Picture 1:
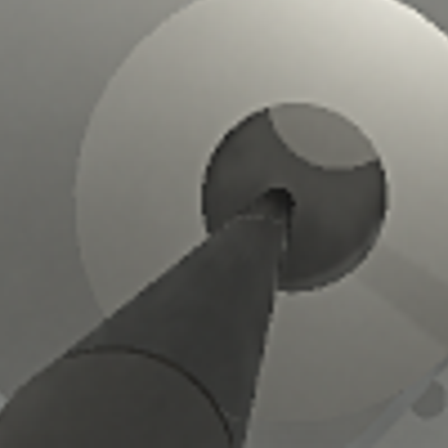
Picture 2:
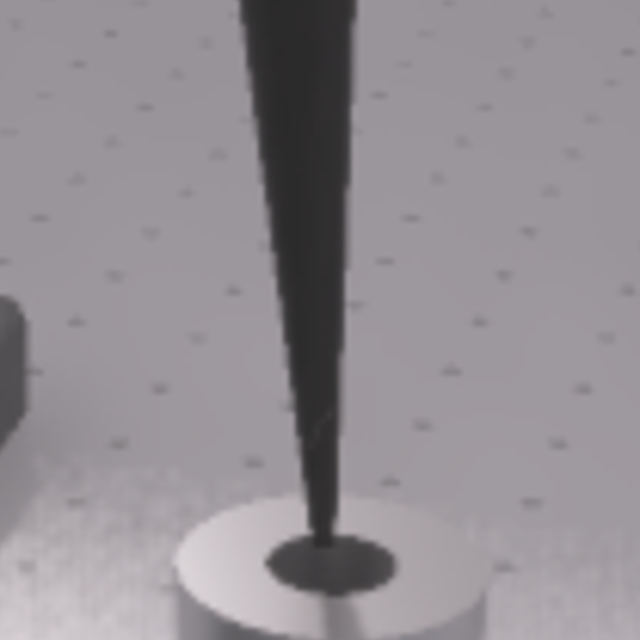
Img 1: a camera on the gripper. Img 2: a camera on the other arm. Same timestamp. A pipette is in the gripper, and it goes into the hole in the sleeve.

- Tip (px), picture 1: (277, 204)
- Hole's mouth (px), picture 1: (294, 197)
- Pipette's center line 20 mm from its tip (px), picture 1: (200, 329)
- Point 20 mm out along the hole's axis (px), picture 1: (255, 284)
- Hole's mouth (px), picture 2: (331, 564)
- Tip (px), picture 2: (323, 543)
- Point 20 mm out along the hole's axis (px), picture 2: (346, 220)
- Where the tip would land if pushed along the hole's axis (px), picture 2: (322, 560)
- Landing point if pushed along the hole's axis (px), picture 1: (279, 200)
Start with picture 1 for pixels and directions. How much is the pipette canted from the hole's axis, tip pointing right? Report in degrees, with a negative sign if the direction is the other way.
+3
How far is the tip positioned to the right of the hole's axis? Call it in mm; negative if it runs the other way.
-1
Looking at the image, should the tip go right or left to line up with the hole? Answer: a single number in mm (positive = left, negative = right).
-1
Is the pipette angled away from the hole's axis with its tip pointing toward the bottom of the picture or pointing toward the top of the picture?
Up
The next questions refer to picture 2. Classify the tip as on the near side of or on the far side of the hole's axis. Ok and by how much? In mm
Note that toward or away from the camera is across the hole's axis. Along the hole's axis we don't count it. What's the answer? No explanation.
0 mm
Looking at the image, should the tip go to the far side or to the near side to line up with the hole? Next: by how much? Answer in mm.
0 mm
